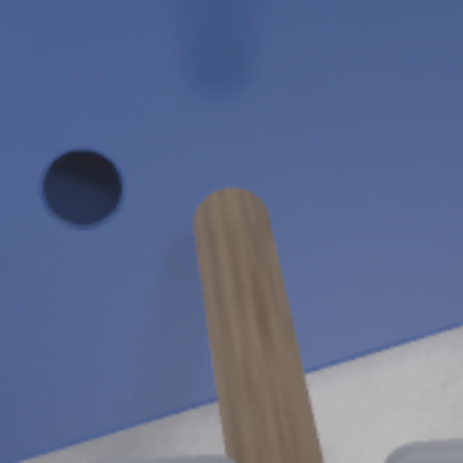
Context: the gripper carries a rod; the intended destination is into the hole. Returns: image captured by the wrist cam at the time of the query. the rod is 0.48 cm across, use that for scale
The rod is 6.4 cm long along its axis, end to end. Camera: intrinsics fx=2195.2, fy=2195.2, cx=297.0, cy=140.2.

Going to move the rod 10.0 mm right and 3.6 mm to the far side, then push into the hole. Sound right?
Not yet. That move goes the wrong way. Tilt the rod's back end 6 degrees left and 6 degrees to the near side, pivoting on its tip. Shift the rod 10.0 mm left and 3.6 mm to the far side. Then slide it straight in.
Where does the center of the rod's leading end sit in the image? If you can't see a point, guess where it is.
(231, 220)
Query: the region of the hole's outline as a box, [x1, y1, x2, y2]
[43, 150, 121, 225]
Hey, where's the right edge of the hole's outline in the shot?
(121, 194)
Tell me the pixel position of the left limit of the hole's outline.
(43, 182)
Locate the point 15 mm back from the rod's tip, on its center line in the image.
(250, 326)
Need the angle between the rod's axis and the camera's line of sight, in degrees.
24
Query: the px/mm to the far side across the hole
13.9
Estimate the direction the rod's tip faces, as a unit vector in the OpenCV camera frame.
[-0.10, -0.37, 0.92]
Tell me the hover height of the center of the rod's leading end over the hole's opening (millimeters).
13.7
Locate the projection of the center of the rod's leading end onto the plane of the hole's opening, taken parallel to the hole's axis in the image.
(233, 161)
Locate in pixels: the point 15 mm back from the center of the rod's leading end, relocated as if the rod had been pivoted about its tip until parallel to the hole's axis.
(228, 299)
